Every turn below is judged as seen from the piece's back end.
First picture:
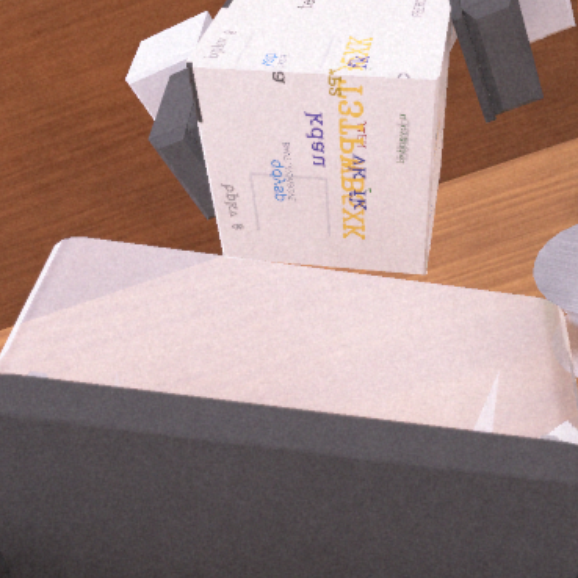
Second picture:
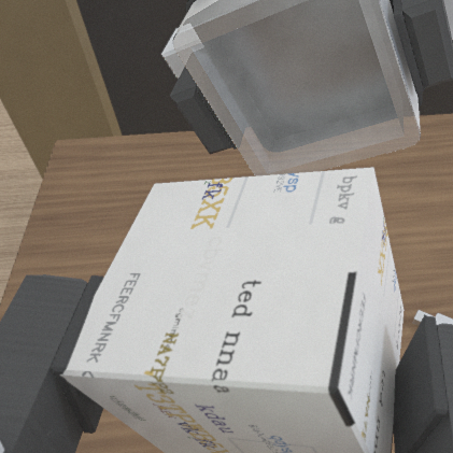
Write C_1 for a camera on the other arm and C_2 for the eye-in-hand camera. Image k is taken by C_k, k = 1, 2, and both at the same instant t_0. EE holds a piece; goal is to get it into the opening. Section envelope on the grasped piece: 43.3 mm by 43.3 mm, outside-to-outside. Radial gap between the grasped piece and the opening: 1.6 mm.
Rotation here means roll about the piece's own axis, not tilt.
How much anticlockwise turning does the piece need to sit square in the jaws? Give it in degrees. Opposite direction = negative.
-22.4
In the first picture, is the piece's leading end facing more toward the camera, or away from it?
Toward
